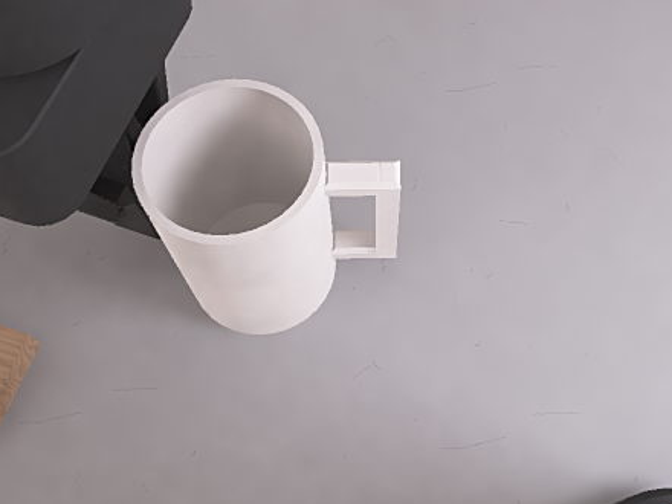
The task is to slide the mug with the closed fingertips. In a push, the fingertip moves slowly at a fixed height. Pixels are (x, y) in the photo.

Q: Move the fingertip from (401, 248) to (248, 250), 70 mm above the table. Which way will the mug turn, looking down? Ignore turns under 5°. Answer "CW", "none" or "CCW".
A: CW
